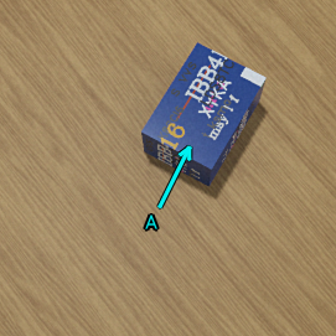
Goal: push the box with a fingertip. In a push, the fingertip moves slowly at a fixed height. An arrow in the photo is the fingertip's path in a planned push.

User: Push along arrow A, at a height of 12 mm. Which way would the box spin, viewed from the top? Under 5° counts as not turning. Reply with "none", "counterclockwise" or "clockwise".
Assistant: none
